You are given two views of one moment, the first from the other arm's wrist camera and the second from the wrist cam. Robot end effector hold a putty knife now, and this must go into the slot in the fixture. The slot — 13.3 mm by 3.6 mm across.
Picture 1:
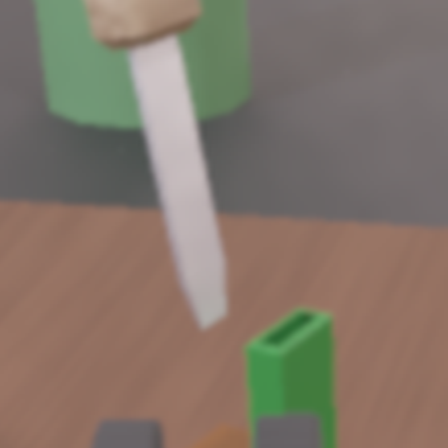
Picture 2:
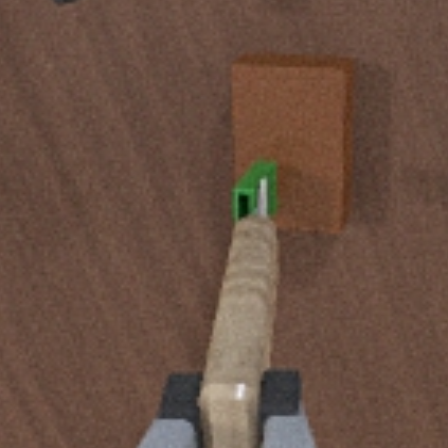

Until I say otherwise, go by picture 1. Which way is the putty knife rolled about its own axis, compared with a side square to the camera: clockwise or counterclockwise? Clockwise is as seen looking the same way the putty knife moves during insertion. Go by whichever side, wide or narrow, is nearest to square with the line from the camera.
clockwise
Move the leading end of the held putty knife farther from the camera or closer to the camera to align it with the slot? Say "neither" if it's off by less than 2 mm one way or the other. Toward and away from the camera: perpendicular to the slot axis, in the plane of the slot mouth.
farther
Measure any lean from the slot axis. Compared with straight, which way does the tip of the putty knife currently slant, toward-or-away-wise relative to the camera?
Toward the camera
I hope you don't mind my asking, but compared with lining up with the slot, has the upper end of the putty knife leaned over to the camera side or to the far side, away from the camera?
Far side
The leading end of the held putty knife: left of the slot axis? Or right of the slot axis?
left
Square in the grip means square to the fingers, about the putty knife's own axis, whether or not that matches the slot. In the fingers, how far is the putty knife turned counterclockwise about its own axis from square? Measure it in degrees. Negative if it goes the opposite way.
0.0
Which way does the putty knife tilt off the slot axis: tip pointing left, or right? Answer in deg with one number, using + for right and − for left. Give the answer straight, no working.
8.1
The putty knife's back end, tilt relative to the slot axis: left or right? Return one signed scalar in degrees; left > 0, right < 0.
8.1
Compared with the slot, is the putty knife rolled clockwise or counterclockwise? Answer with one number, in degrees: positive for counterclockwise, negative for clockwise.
2.7
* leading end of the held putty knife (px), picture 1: (213, 321)
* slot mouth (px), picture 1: (289, 328)
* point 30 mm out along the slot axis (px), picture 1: (281, 148)
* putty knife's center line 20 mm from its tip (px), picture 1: (186, 198)
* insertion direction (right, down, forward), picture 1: [0.01, 0.86, 0.52]
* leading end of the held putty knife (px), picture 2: (265, 189)
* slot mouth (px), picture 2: (244, 215)
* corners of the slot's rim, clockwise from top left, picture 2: (238, 193), (249, 194), (250, 236), (239, 235)
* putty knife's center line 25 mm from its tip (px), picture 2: (261, 219)
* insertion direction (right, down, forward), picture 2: [0.17, -0.51, 0.84]
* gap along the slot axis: 4 mm
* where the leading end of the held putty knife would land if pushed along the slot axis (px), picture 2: (268, 185)
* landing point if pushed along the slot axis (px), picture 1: (214, 342)
